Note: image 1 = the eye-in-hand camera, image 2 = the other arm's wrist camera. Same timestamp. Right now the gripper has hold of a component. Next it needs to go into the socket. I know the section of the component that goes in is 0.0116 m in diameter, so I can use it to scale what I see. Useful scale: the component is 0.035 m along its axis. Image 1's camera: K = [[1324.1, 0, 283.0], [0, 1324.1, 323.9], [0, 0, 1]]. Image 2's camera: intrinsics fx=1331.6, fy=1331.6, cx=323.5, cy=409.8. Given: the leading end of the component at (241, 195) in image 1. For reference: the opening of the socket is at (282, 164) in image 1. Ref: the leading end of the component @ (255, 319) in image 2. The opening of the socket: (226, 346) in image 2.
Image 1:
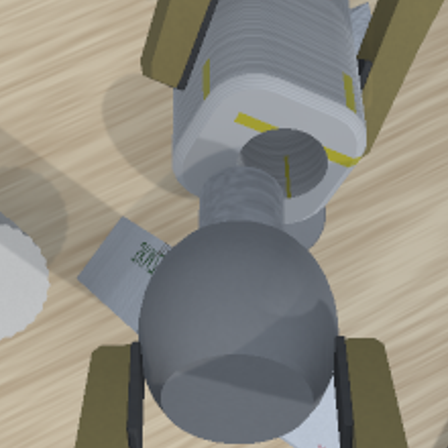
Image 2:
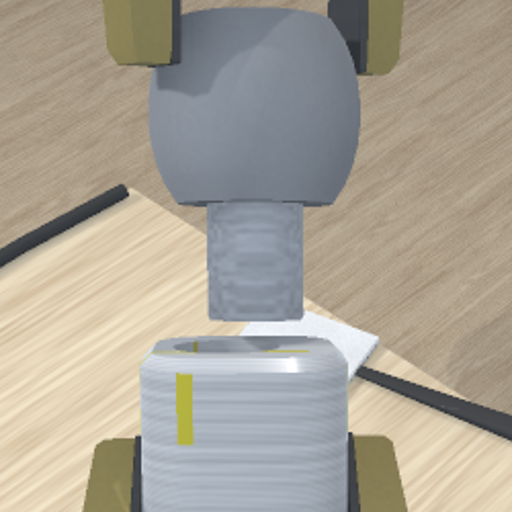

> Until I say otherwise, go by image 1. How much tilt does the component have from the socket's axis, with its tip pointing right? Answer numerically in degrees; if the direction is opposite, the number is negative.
2.4

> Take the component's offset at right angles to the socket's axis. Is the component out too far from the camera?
Yes

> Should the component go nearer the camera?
Yes

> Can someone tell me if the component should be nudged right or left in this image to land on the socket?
It should be nudged right.

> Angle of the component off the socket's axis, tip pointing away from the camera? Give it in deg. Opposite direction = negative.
-3.5

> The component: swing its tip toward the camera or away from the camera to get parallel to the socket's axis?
away
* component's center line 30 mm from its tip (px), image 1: (237, 367)
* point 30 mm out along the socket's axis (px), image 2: (223, 83)
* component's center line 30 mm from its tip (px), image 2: (254, 67)
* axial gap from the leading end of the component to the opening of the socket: 3 mm
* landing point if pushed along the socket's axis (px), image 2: (256, 340)
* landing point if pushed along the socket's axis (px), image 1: (241, 183)

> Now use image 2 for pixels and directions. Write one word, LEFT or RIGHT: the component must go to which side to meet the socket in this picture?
LEFT

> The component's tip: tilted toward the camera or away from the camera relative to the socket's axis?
toward

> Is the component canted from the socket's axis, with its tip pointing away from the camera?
no
